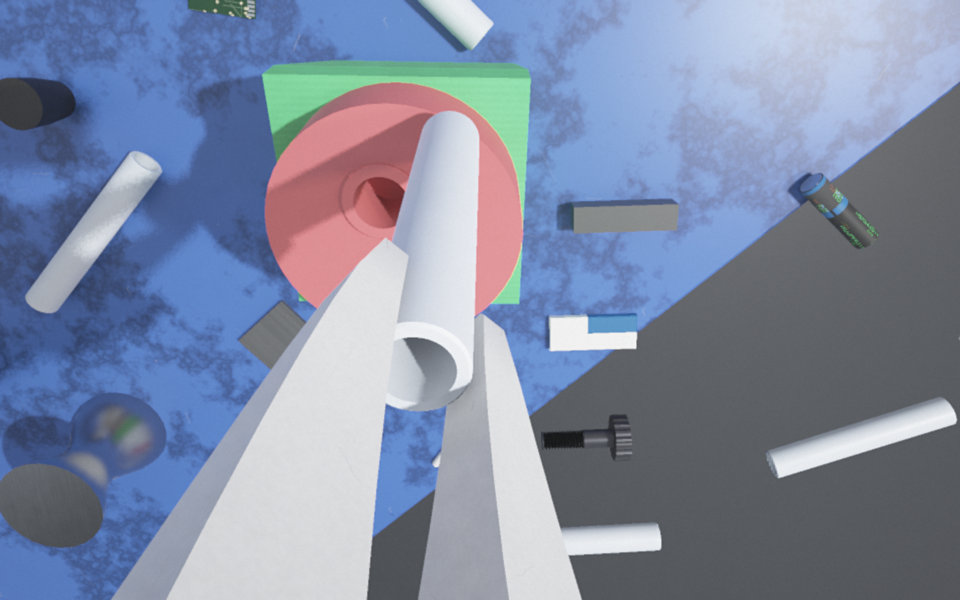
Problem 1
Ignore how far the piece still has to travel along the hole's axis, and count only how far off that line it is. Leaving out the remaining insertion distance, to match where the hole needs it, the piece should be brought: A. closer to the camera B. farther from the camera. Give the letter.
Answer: B
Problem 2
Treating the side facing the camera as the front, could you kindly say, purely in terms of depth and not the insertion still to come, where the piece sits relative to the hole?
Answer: In front of it
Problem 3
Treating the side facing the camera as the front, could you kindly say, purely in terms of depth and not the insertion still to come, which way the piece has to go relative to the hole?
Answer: Toward the back
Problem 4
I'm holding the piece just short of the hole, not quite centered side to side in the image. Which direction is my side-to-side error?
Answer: Rightward.
